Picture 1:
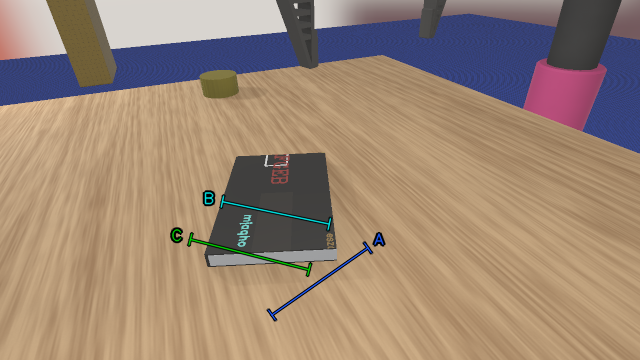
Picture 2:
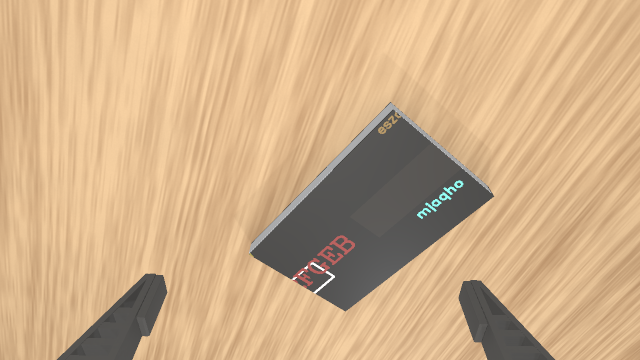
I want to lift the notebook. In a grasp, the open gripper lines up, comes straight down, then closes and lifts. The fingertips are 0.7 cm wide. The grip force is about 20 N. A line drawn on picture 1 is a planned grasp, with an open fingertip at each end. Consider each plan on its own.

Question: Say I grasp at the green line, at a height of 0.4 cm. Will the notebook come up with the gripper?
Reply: No

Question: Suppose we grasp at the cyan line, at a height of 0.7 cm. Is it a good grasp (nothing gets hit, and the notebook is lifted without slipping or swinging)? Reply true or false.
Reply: false
